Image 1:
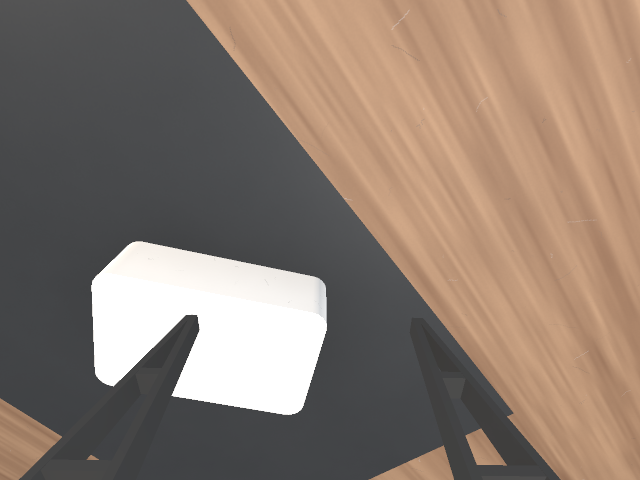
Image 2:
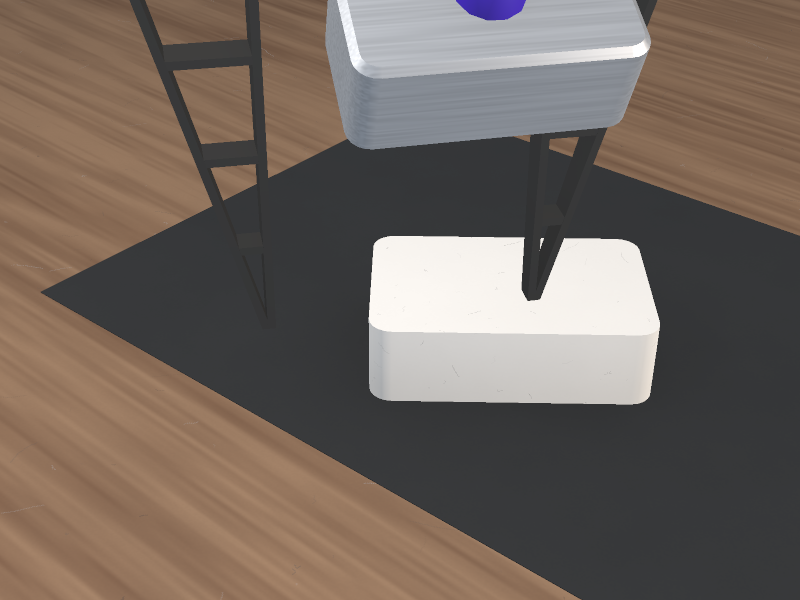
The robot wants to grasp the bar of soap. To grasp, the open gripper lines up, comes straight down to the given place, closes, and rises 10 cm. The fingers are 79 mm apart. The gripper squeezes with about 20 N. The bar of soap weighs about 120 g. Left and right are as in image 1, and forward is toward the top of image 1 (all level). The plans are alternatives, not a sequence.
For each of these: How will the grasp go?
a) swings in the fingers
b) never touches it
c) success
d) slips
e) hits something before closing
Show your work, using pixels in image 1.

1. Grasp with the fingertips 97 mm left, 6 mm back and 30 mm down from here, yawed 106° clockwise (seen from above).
Open fingertips: [90, 355] and [96, 214]
Their height above the table: 8 mm
Way in: clear.
Between the pads: nothing. They close 6 mm to the side of it.
Answer: b

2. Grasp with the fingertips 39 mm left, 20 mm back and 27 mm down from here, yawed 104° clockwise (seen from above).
Open fingertips: [210, 381] and [237, 247]
Their height above the table: 10 mm
Way in: clear.
The fingers overlap it by 17 mm from their tips.
Width at the pads: 60 mm
Once gripped, the pads press on it head-on.
Weight: about 120 g
Center of mass: [215, 330], 2 mm horizontally from the middle of where it's gripped
The pads can hold that.
Answer: c

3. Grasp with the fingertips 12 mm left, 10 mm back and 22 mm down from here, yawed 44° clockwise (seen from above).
Open fingertips: [207, 253] and [342, 358]
Their height above the table: 16 mm
Way in: clear.
The fingers overlap it by 12 mm from their tips.
They meet a corner or a slope.
That's too steep for friction to hold.
Answer: d

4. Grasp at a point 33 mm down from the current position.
Open fingertips: [220, 275] and [395, 278]
Their height above the table: 5 mm
Way in: a finger hits the bar of soap at [194, 298].
Answer: e

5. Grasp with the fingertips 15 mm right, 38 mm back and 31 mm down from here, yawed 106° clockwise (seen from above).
Open fingertips: [316, 399] and [366, 279]
Their height above the table: 7 mm
Way in: clear.
Between the pads: nothing. They close 8 mm to the side of it.
Answer: b

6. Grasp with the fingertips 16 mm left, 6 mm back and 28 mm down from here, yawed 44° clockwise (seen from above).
Open fingertips: [201, 238] and [333, 342]
Their height above the table: 9 mm
Way in: clear.
The fingers overlap it by 18 mm from their tips.
They meet a corner or a slope.
That's too steep for friction to hold.
Answer: d

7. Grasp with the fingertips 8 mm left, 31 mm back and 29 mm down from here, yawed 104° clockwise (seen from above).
Open fingertips: [273, 394] and [311, 267]
Their height above the table: 9 mm
Way in: clear.
The fingers overlap it by 19 mm from their tips.
Width at the pads: 60 mm
Once gripped, the pads press on it head-on.
Weight: about 120 g
Center of mass: [215, 330], 35 mm horizontally from the middle of where it's gripped
The pads can hold that.
Answer: c

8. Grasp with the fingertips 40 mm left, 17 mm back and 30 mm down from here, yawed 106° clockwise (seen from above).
Open fingertips: [208, 371] and [238, 237]
Their height above the table: 7 mm
Way in: clear.
The fingers overlap it by 20 mm from their tips.
Width at the pads: 61 mm
Once gripped, the pads press on it head-on.
Weight: about 120 g
Center of mass: [215, 330], 2 mm horizontally from the middle of where it's gripped
The pads can hold that.
Answer: c
